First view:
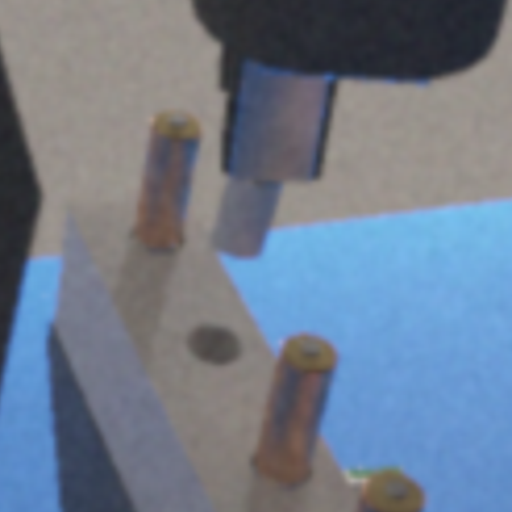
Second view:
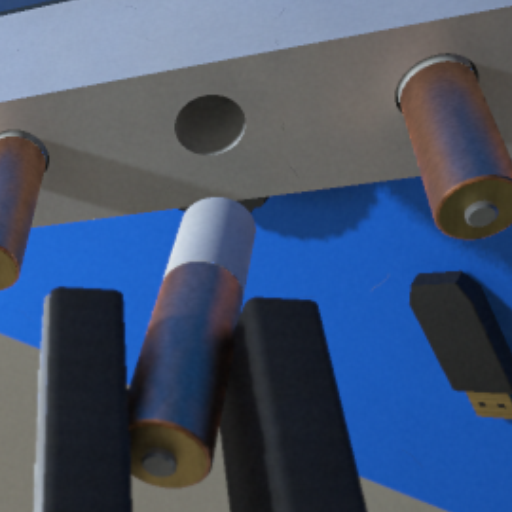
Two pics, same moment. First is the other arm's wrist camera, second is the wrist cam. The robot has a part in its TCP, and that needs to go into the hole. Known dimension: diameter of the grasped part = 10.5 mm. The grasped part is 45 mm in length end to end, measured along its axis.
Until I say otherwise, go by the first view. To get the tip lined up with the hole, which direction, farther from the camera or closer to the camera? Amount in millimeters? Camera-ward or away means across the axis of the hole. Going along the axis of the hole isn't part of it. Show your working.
The first view: tip at (235, 247), hole at (214, 344)
The second view: tip at (218, 227), hole at (209, 126)
Let g be the gap along the axis, d the offset away from the first view's camera, and s the offset to the right in the first view
s ≈ 0.3 mm
In the first view it looks 18.6 mm out along the axis: 0.75 g + 0.66 d = 18.6
In the second view it looks 1.2 mm across the axis (right is positive): -0.93 d + 0.37 s = 1.2
Solving: g = 25.8 mm, d = -1.2 mm
Answer: farther, 1.2 mm
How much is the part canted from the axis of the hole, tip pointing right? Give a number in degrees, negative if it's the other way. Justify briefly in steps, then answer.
Tip at (235, 247)
10 mm back along its center line: (249, 200)
If it were straight, that would be at (244, 204)
The difference has a component of 3.8 px right
At about 5.42 px/mm, that's 3.8 / 5.42 = 0.7 mm
Its tail end leans asin(0.7 / 10) = 4° that way, so its tip points left
Answer: -4
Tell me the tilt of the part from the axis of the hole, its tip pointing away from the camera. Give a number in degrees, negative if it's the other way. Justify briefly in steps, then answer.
If it were straight, the part would be seen about 52° from end-on
It's seen about 62° from end-on
Its tail end leans 62 - 52 = 10° farther from the camera, so its tip points closer to the camera
Answer: -10
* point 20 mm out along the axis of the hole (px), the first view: (230, 266)
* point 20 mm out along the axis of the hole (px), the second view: (209, 201)
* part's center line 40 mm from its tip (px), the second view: (167, 429)
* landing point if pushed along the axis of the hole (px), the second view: (217, 126)
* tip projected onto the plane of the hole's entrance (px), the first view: (215, 348)
